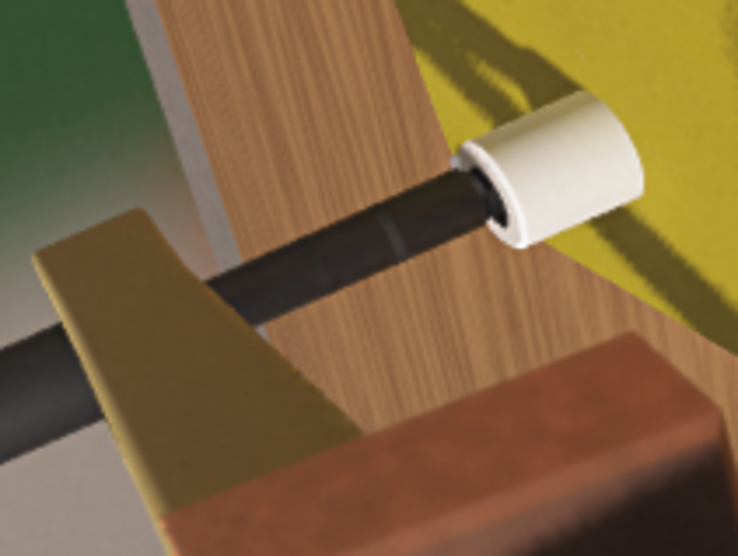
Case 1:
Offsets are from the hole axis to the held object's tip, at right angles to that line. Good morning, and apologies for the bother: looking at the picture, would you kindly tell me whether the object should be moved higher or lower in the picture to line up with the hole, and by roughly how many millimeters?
Lower, by 1 mm
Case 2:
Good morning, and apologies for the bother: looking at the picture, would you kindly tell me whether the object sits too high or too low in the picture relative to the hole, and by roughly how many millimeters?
Too high, by 1 mm
